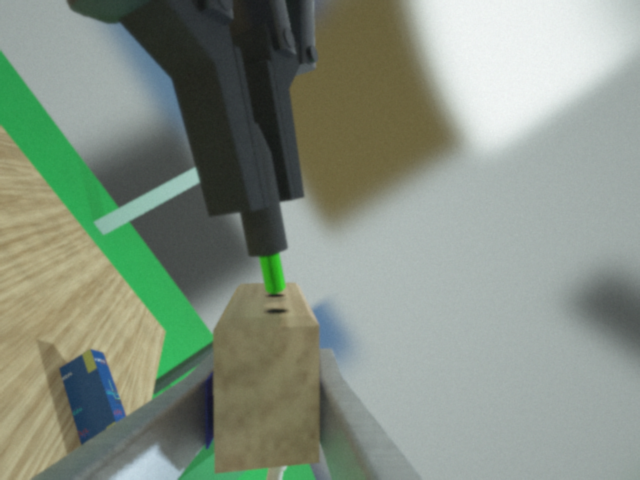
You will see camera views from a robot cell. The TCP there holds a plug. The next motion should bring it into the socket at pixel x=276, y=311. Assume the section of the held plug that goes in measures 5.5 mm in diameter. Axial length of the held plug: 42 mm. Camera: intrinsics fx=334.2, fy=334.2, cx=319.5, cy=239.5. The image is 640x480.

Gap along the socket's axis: 7.3 mm
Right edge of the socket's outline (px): [286, 310]
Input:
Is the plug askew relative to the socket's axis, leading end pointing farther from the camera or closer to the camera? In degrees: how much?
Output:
Farther, 7 degrees
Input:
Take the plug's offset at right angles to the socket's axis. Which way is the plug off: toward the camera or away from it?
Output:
Toward the camera, 8.0 mm.
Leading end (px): [276, 291]
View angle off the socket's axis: 76 degrees
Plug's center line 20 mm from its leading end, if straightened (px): [276, 215]
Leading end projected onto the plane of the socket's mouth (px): [276, 318]
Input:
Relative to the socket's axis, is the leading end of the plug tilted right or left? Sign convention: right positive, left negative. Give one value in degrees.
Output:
10
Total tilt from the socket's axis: 13 degrees
